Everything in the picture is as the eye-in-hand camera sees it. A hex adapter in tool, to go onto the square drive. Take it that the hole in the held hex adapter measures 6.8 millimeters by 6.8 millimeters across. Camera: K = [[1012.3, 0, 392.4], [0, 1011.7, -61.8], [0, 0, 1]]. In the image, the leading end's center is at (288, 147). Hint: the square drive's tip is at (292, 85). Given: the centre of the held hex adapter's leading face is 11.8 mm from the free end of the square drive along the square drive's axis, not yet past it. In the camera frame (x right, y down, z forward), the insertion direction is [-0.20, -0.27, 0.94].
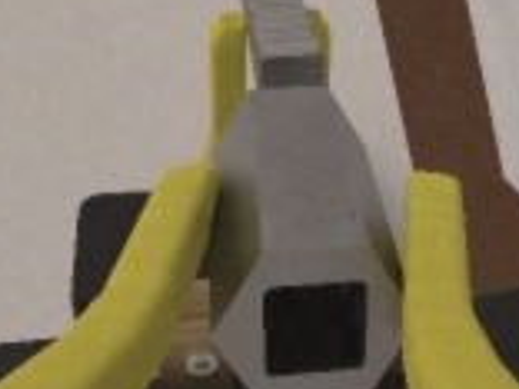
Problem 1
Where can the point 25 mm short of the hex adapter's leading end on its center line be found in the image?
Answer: (314, 322)
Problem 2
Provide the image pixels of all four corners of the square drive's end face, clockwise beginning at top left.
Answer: (260, 57), (324, 54), (323, 112), (260, 116)
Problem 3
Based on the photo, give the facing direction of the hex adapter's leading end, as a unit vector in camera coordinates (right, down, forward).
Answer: [-0.17, -0.27, 0.95]
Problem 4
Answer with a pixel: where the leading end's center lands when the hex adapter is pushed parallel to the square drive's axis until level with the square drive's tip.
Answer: (276, 93)
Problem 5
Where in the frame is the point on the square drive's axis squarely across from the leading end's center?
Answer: (306, 138)
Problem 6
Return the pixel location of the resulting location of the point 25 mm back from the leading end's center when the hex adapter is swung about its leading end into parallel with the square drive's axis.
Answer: (326, 321)
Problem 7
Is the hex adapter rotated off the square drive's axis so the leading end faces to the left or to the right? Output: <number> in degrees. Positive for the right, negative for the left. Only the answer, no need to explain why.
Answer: 2
